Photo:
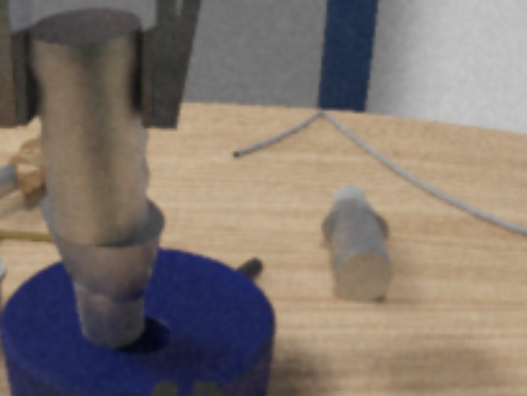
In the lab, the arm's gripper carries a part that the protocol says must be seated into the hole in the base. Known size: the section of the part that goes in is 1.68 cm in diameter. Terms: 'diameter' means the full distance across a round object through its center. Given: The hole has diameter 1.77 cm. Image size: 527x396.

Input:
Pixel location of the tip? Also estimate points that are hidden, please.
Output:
(113, 325)
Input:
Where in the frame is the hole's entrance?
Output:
(137, 333)
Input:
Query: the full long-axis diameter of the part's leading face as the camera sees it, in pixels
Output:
60 px
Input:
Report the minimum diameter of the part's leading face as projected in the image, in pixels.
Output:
44 px
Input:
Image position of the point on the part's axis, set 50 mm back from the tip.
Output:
(96, 164)
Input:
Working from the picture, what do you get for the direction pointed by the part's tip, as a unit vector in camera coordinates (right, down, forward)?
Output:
[-0.02, 0.68, 0.73]
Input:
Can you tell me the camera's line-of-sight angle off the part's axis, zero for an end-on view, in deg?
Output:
42°
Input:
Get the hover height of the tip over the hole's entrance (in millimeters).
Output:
2.2 mm
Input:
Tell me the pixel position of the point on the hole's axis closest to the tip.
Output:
(137, 326)
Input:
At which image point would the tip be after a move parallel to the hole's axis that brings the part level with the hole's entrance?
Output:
(113, 331)
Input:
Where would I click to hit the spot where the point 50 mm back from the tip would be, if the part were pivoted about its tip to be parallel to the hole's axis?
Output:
(108, 140)
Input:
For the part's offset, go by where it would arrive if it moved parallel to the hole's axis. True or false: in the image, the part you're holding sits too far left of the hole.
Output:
True
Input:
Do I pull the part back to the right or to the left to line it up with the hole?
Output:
right
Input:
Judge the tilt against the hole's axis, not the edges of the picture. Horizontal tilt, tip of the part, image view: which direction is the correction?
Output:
Left
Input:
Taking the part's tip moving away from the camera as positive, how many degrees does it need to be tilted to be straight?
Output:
-14°
